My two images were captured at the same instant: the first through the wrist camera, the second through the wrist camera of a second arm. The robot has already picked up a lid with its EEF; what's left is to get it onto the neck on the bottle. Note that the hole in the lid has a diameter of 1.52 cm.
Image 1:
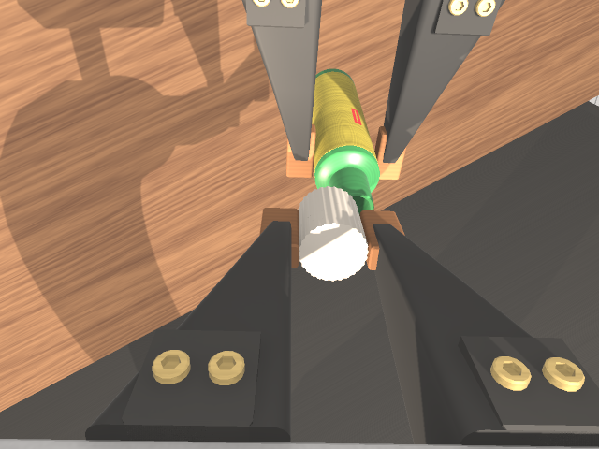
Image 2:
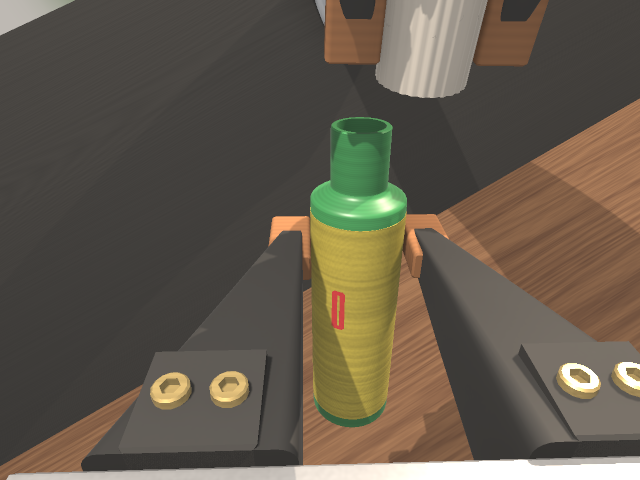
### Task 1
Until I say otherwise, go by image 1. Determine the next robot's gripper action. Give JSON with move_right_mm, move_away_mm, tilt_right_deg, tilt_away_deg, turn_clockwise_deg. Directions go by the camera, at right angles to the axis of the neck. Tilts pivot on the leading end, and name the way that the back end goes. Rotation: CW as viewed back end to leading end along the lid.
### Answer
{"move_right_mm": 8.7, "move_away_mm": 10.7, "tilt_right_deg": -1, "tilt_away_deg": 12, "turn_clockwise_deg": 0}
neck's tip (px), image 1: (353, 209)
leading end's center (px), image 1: (327, 213)
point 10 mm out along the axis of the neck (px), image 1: (357, 228)
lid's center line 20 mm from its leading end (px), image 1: (332, 248)
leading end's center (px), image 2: (420, 78)
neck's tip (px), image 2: (361, 125)
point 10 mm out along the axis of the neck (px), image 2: (363, 81)
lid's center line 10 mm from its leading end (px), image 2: (429, 27)
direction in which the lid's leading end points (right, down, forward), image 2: [-0.02, 0.74, 0.67]
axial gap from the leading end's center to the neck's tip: 12.1 mm
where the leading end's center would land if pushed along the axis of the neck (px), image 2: (414, 135)
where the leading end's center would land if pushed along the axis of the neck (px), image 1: (324, 189)
